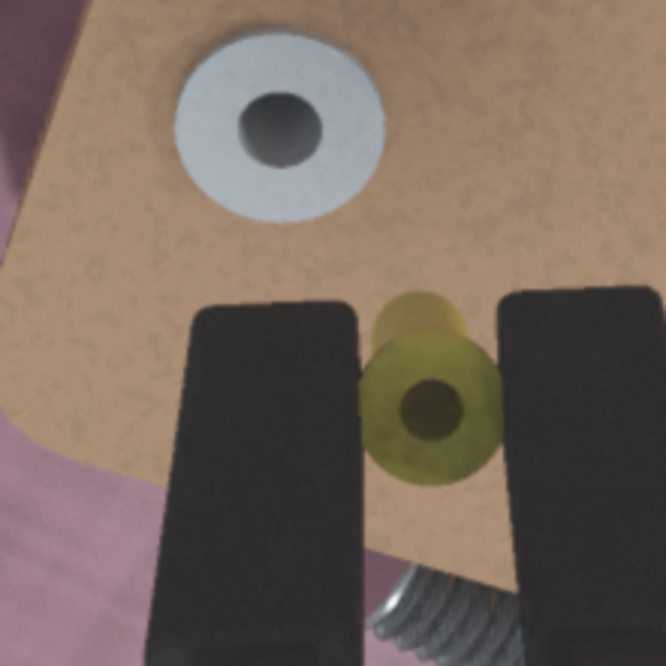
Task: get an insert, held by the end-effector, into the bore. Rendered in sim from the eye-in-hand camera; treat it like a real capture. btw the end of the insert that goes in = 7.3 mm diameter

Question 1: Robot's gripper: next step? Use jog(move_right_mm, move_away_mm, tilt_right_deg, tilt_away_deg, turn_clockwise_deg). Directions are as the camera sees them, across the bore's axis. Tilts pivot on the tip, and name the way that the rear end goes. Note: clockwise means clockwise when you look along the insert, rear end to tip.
jog(-11.6, -1.5, 0, 22, 0)
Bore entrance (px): [280, 130]
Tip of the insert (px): [419, 338]
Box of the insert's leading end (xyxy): [371, 291, 466, 385]
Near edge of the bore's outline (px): [280, 91]
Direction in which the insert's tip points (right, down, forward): [-0.02, -0.08, 1.00]
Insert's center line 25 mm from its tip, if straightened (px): [426, 539]
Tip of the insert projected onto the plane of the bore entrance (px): [412, 148]
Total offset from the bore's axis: 11.7 mm
